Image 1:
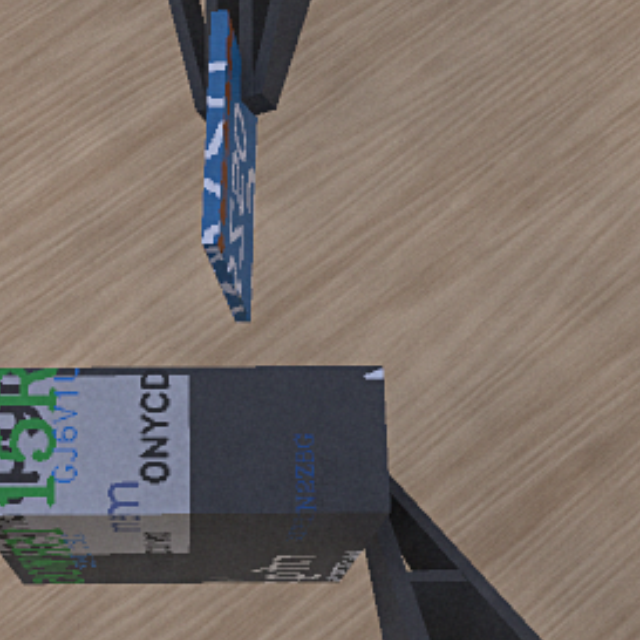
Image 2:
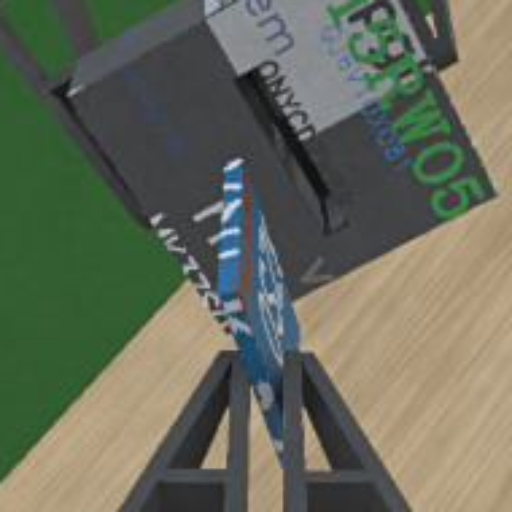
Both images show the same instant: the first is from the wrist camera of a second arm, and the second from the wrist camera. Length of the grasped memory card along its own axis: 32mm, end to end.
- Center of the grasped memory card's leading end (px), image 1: (227, 286)
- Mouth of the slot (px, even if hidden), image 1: (180, 427)
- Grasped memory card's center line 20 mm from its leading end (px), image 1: (233, 146)
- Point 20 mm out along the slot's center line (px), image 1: (179, 276)
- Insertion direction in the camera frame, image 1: [0.01, 0.97, -0.24]
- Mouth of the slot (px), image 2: (292, 154)
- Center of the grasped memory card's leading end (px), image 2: (264, 248)
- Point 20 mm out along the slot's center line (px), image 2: (302, 215)
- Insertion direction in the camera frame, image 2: [-0.06, -0.52, 0.85]
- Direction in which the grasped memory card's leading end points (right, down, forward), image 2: [-0.02, -0.55, 0.83]
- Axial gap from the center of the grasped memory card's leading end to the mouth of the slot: 19.4 mm
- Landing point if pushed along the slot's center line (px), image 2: (259, 186)
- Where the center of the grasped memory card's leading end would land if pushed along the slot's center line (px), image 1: (230, 431)
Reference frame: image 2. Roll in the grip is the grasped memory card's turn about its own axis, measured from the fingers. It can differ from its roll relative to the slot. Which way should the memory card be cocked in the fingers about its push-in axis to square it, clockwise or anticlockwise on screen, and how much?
clockwise, 17.3°
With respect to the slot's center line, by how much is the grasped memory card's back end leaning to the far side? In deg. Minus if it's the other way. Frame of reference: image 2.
+1.6
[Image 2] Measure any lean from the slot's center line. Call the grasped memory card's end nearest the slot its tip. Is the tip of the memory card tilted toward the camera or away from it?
toward
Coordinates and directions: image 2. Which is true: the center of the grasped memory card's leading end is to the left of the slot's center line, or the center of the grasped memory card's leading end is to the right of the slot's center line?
Left
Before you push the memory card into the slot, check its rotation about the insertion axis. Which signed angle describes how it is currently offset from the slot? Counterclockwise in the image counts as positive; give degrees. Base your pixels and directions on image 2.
-12.3°
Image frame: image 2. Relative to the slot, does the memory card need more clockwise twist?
No.
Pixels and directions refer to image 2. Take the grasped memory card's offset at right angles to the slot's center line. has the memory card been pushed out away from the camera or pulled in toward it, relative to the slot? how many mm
pushed out away from the camera, 4.0 mm
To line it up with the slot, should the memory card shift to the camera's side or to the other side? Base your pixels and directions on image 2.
the camera's side
